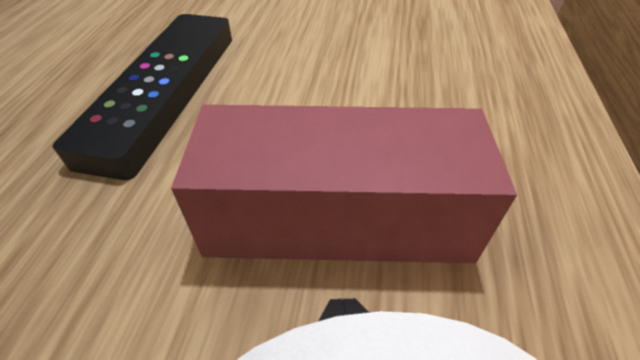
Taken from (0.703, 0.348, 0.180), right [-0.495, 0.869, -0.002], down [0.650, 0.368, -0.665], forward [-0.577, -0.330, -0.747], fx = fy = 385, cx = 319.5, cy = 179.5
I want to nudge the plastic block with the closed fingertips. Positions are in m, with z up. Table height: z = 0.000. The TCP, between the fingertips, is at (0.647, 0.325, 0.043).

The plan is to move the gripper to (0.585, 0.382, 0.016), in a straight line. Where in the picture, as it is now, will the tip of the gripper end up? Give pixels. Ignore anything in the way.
(507, 275)

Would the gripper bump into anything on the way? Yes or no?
No

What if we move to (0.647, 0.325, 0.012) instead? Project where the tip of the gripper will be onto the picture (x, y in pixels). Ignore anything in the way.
(339, 334)

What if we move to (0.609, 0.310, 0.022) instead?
(349, 242)

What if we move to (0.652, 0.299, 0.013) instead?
(282, 313)

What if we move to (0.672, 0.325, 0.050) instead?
(307, 359)

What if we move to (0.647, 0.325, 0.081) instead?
(348, 249)

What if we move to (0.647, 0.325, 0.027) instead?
(341, 321)
